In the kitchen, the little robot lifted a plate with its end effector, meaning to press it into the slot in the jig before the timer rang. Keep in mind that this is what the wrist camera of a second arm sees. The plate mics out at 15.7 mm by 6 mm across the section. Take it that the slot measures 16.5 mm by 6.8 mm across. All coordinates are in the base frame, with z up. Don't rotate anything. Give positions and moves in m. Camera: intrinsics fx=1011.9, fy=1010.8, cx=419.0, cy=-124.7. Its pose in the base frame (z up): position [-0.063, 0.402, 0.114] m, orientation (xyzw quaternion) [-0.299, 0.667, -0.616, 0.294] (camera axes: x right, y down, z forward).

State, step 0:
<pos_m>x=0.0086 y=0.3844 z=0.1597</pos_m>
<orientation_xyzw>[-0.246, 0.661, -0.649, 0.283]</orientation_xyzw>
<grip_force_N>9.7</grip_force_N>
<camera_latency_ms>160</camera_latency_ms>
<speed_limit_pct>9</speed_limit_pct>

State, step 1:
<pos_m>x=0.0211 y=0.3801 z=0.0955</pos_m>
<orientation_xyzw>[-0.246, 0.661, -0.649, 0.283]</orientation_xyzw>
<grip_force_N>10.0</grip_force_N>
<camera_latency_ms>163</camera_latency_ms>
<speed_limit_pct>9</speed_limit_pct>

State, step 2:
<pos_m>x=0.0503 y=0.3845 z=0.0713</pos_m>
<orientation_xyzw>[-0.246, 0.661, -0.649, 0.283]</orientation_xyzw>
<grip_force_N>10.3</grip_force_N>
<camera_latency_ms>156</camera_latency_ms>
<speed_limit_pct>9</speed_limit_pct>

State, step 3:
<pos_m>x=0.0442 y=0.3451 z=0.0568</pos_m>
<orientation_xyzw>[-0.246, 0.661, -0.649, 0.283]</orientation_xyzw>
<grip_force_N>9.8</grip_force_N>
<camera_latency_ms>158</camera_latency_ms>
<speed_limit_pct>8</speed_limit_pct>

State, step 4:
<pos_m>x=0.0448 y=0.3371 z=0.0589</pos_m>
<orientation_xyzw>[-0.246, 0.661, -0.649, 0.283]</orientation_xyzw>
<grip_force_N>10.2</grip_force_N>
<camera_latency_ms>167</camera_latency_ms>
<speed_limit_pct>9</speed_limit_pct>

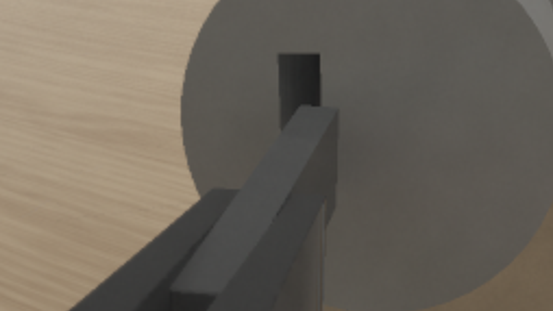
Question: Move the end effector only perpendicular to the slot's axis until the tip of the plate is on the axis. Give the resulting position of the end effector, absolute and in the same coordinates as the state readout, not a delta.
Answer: x=0.0473 y=0.3394 z=0.0661
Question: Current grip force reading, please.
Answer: 10.2 N
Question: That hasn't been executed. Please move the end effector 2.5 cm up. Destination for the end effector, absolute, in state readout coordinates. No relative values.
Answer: x=0.0448 y=0.3371 z=0.0839
